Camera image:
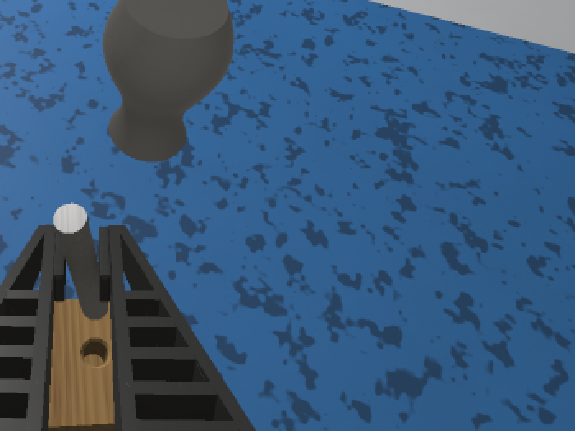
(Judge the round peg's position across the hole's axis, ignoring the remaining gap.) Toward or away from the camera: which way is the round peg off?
Away from the camera
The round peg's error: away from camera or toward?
Away from the camera.
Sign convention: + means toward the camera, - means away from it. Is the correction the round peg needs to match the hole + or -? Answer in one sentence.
The correction is +.
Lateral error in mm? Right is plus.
-2 mm
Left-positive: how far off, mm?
2 mm
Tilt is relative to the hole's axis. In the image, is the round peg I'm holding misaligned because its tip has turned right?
Yes
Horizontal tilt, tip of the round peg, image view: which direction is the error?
Right
